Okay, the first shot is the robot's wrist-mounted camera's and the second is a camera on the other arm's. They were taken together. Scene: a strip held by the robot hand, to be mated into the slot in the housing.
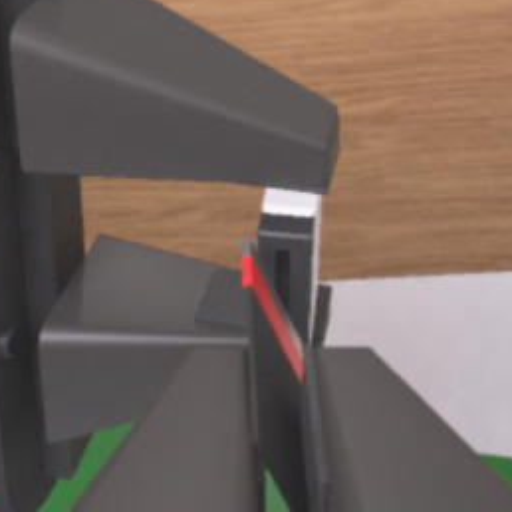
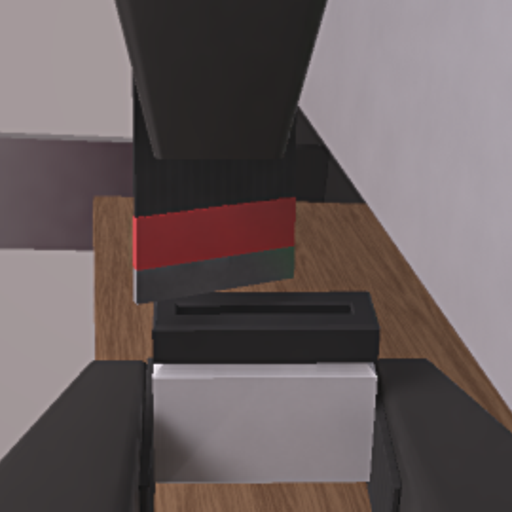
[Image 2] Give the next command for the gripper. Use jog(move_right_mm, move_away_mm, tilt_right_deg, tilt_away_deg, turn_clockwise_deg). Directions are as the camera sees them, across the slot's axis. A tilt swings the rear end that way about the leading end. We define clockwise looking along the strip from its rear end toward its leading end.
jog(5.7, 1.5, 0, -10, 22)
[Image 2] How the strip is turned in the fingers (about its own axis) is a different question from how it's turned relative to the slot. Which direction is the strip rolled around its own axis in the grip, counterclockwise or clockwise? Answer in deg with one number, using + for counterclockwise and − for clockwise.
22.5
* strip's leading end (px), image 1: (271, 291)
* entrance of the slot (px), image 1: (282, 310)
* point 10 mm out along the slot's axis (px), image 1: (274, 358)
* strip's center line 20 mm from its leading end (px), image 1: (280, 397)
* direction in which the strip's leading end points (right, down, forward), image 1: [-0.03, -0.42, 0.91]
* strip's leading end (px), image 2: (216, 289)
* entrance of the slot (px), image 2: (264, 307)
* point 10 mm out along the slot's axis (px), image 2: (266, 232)
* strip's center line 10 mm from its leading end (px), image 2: (216, 205)
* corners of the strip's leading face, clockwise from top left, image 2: (133, 300), (289, 274), (294, 277), (137, 304)
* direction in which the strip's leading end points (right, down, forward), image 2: [0.00, 0.98, 0.17]
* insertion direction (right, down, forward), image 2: [-0.01, 0.94, 0.34]
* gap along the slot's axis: 3.4 mm
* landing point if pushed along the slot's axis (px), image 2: (216, 314)
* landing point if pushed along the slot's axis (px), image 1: (274, 276)
